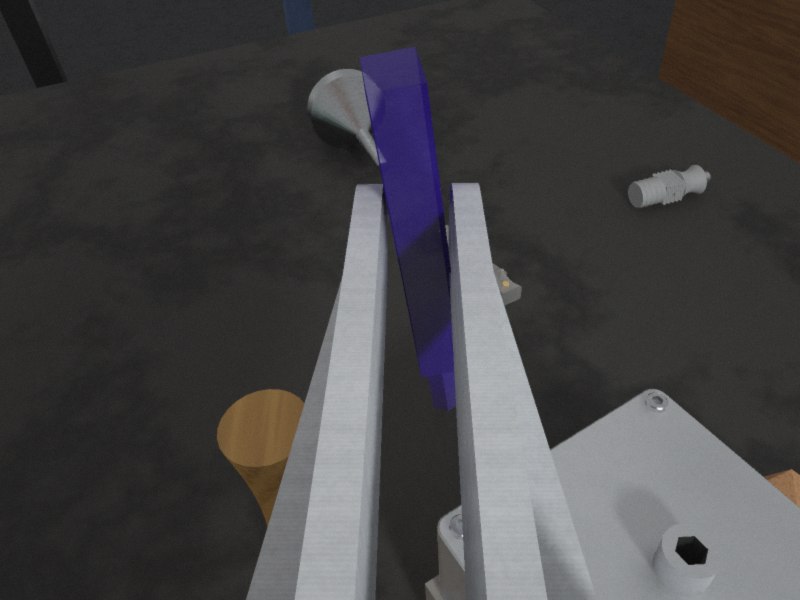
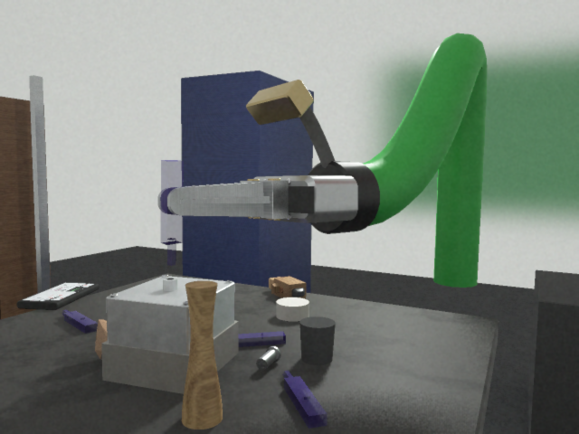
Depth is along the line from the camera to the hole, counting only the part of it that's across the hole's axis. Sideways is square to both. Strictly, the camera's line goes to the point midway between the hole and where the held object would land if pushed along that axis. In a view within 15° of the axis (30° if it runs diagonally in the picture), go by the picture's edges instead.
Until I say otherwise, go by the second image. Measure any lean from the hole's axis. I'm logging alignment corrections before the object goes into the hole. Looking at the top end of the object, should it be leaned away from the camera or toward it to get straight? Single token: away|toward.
away

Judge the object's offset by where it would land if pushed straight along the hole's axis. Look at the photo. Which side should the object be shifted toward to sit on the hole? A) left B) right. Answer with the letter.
A

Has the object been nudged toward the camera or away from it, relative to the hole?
Toward it
